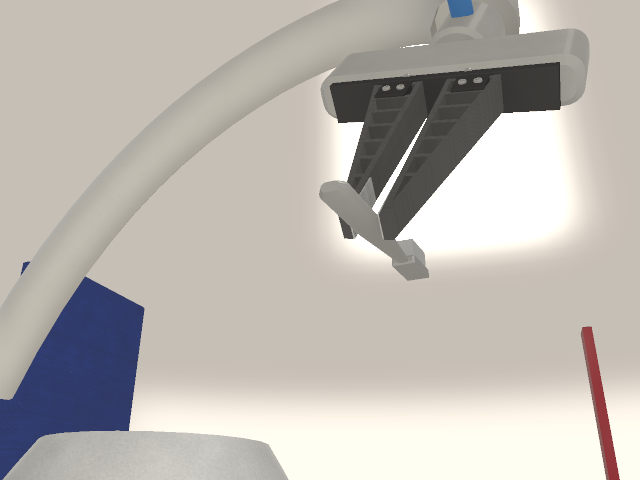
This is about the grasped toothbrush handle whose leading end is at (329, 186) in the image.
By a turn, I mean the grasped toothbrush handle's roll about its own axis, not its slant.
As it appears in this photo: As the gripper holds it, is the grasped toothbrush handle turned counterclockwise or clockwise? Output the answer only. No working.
counterclockwise
